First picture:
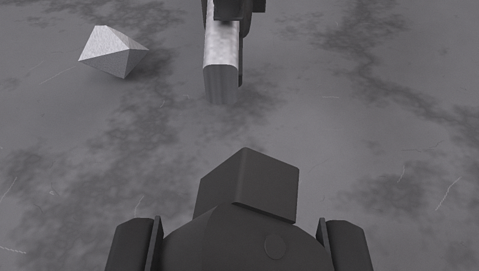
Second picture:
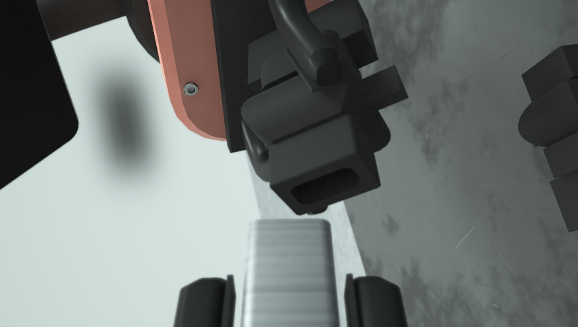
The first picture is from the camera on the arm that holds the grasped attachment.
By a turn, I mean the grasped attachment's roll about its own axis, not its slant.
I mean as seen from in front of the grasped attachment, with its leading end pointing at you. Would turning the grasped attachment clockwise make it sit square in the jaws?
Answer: Yes
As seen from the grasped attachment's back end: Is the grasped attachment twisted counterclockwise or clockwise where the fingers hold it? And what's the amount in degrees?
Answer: Clockwise, 29°
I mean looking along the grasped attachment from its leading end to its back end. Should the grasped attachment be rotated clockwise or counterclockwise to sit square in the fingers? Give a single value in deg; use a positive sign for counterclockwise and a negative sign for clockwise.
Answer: -29
